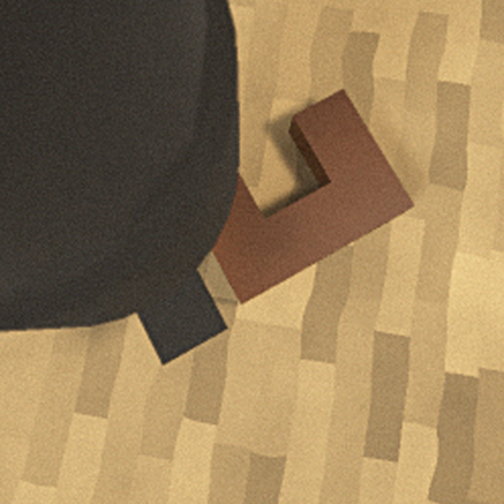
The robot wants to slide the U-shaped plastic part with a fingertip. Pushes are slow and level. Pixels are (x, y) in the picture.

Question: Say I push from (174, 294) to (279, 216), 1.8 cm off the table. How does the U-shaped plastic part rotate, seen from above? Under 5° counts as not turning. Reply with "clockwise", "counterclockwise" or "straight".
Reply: straight

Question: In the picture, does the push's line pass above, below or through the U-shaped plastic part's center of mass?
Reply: Through it

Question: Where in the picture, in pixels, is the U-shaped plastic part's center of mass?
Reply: (295, 205)

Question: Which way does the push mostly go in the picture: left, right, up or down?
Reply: right
